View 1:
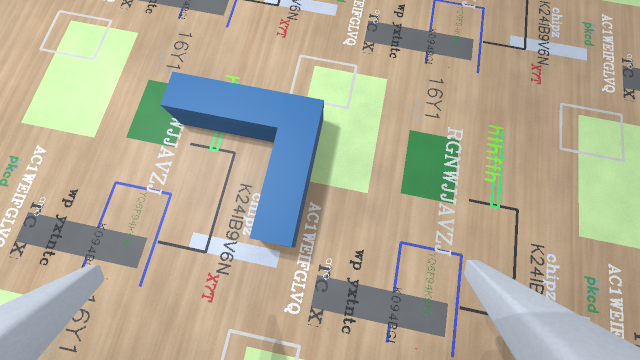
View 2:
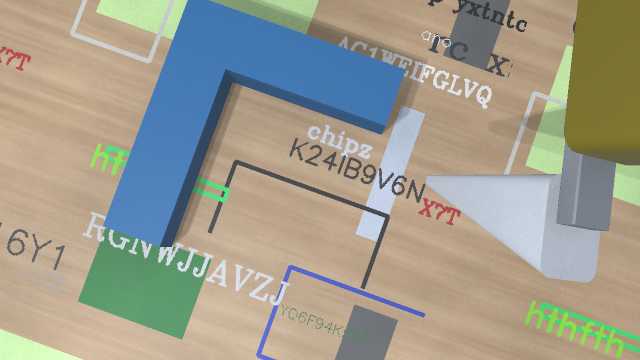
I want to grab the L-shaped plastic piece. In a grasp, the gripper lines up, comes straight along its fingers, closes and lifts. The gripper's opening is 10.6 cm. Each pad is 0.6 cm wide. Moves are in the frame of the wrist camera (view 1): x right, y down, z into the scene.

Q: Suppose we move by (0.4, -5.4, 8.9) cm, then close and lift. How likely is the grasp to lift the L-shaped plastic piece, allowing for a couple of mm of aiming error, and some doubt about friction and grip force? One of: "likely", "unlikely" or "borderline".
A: borderline

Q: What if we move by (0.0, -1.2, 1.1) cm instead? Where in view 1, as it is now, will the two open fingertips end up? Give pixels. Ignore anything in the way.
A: (127, 225) and (448, 221)

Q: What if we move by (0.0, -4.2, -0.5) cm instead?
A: (88, 123) and (474, 119)

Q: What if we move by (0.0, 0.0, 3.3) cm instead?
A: (163, 246) and (424, 242)

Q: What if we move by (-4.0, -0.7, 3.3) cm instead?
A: (62, 229) and (325, 226)

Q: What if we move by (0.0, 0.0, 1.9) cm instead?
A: (142, 255) and (438, 251)

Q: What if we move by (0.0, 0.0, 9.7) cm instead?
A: (218, 222) and (388, 220)
